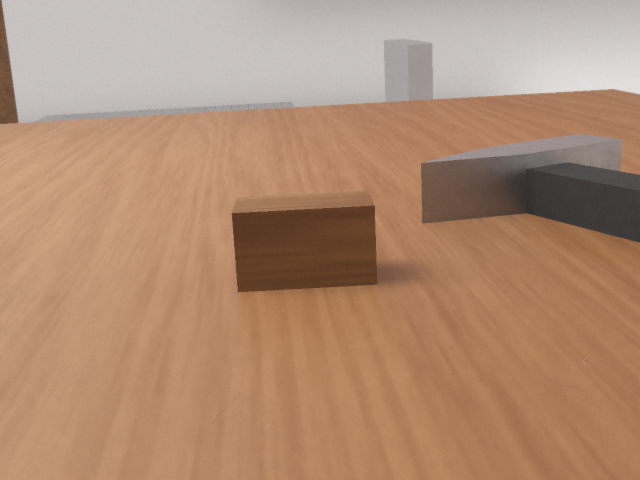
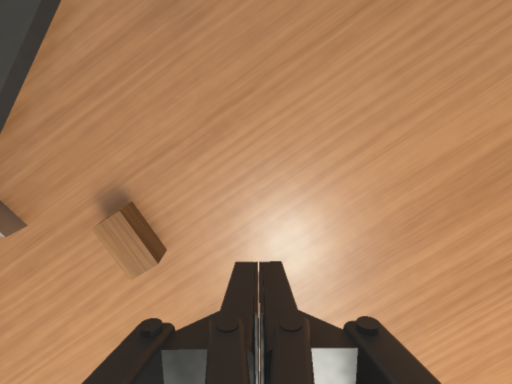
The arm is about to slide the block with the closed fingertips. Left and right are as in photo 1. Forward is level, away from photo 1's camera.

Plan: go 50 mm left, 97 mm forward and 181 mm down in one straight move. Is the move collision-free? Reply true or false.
true
